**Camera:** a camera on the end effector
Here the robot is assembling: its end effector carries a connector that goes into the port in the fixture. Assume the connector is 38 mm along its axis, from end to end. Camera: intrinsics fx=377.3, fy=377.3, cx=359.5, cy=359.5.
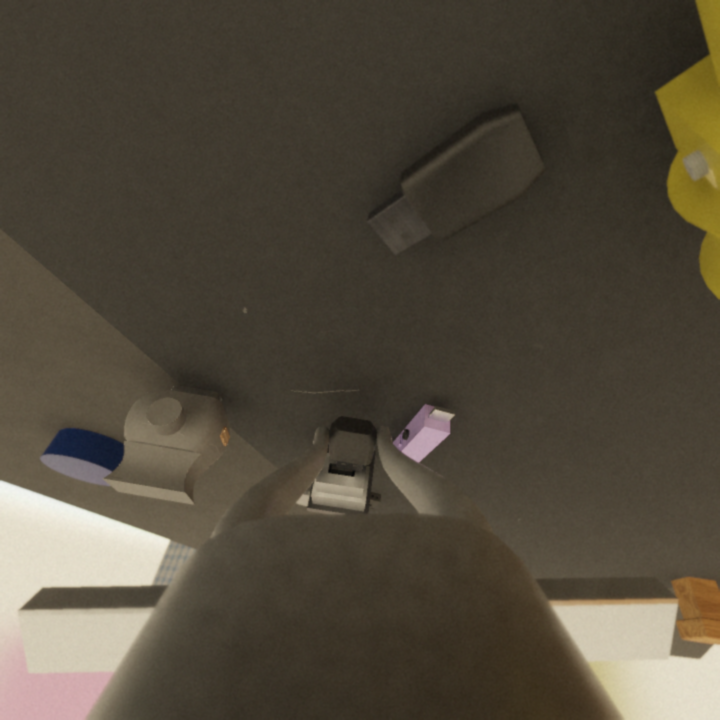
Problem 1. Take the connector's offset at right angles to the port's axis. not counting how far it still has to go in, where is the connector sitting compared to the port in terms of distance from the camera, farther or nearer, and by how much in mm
farther, 2.2 mm
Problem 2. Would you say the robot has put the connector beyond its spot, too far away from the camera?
Yes
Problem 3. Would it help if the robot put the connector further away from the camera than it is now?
No
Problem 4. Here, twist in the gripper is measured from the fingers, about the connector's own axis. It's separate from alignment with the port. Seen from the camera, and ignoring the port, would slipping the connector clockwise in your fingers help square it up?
No
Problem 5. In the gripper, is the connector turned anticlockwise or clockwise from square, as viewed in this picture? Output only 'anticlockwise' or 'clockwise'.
clockwise
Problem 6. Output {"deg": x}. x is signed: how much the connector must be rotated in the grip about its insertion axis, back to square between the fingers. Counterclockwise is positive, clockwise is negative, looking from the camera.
{"deg": 9}
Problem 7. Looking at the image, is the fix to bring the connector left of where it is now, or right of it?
The fix is to bring it left.
